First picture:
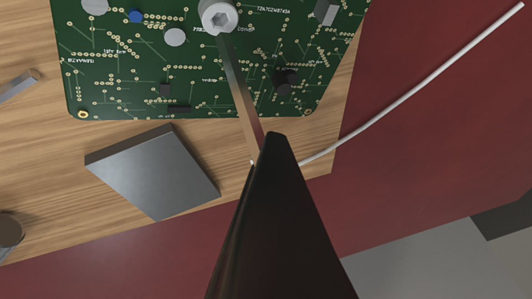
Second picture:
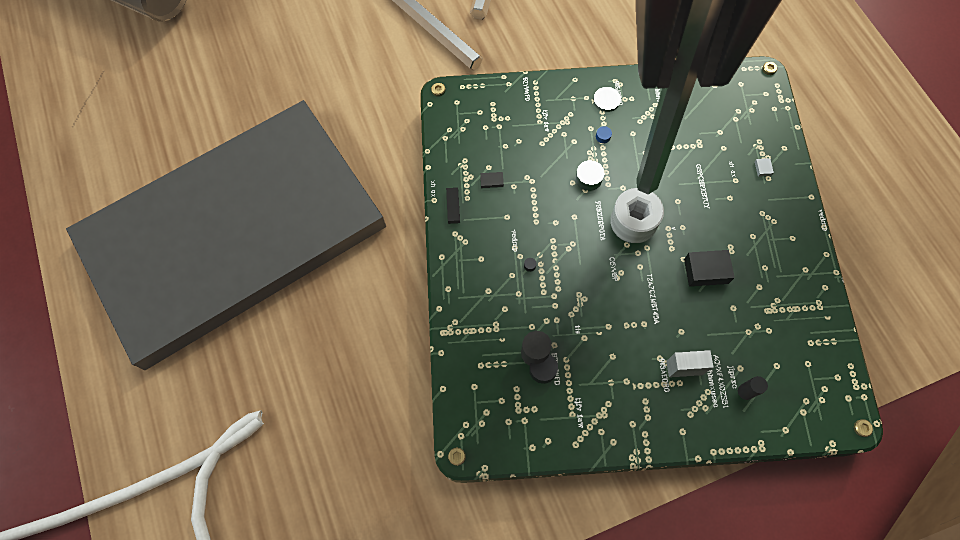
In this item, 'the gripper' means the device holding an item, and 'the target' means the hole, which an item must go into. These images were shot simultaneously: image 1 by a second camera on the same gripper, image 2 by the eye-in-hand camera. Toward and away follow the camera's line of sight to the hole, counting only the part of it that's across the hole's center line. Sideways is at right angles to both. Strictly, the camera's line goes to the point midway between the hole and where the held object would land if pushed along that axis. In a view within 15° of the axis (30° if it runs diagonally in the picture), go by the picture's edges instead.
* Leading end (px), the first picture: [222, 37]
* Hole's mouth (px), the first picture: [220, 20]
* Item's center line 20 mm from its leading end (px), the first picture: [237, 81]
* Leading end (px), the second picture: [646, 185]
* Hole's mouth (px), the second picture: [639, 208]
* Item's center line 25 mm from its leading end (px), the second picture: [664, 129]
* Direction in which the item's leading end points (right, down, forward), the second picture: [0.08, 0.35, 0.93]
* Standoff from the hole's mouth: 10.1 mm
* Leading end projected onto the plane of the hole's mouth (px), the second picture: [638, 203]
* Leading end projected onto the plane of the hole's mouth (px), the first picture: [216, 20]
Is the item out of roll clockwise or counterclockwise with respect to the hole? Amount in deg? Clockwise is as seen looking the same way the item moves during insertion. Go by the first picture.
2° clockwise
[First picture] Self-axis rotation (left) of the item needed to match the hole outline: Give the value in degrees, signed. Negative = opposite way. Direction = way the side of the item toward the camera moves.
2
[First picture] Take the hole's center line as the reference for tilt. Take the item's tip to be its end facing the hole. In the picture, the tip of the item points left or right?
right
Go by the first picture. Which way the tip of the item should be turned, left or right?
It should be turned to the left.
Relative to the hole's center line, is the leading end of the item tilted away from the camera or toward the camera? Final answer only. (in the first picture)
Toward
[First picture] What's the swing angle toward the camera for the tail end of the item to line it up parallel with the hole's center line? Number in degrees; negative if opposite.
3
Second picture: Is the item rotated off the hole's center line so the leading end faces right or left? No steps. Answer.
Right
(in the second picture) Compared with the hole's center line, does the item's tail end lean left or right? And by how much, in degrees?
3° left
